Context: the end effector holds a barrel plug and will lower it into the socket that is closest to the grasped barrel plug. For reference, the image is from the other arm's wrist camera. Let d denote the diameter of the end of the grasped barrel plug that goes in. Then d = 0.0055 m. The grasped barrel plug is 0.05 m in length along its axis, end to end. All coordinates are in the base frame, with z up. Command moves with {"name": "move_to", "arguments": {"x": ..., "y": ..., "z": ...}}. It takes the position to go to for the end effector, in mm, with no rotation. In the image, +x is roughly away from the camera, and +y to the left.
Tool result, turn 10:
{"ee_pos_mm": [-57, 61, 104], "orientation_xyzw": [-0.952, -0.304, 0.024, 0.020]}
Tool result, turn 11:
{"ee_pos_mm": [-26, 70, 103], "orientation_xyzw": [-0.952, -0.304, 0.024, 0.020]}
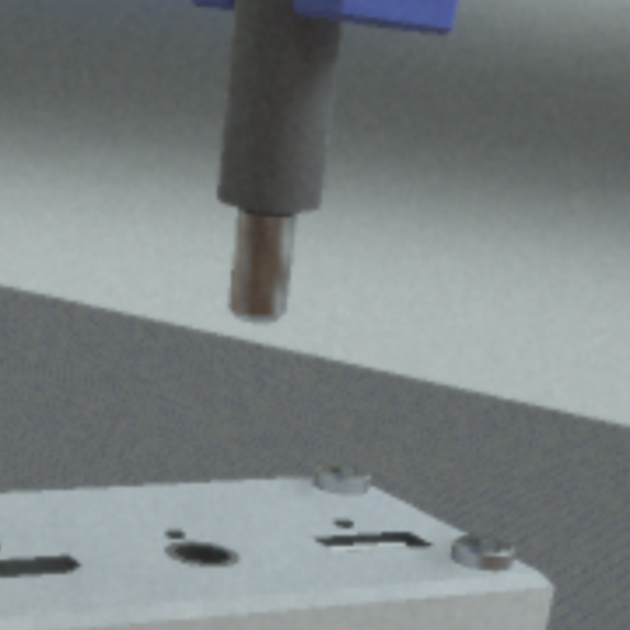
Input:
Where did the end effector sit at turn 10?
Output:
[-57, 61, 104]
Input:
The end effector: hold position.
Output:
{"name": "move_to", "arguments": {"x": -26, "y": 70, "z": 103}}
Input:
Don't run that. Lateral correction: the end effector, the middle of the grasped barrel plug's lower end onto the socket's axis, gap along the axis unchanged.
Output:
{"name": "move_to", "arguments": {"x": -24, "y": 72, "z": 103}}
